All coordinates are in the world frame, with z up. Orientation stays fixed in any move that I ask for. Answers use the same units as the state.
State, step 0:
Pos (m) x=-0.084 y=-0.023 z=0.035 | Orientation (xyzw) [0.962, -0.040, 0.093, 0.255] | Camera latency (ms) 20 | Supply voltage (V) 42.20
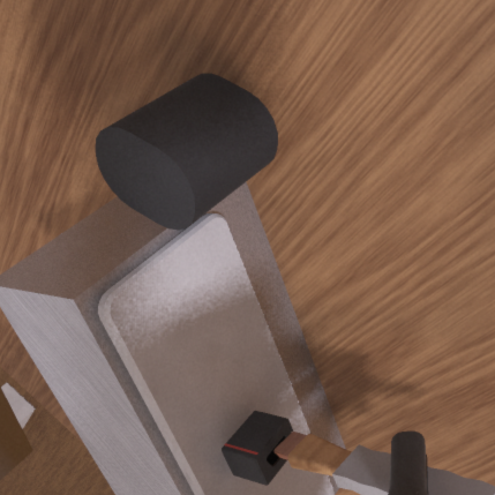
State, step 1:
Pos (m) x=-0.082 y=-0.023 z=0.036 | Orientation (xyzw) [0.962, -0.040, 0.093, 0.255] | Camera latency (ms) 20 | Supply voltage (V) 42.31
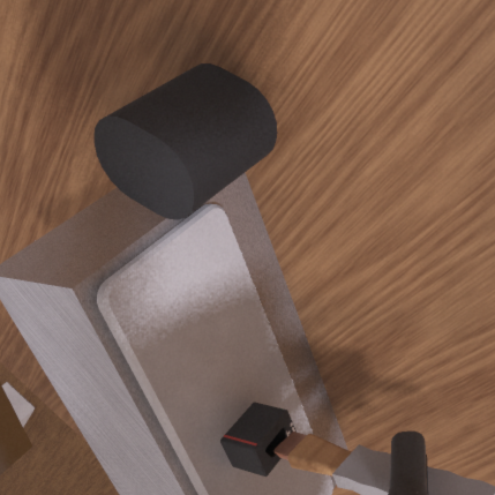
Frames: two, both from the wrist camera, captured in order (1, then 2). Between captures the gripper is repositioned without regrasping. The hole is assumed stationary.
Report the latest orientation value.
[0.962, -0.040, 0.093, 0.255]

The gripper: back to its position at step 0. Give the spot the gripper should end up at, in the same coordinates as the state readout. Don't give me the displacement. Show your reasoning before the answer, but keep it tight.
Now at x=-0.082 y=-0.023 z=0.036
Move by x=-0.002 y=0.000 z=-0.001
x: -0.082 - 0.002 = -0.084
y: -0.023 + 0.000 = -0.023
z: 0.036 - 0.001 = 0.035
So: x=-0.084 y=-0.023 z=0.035
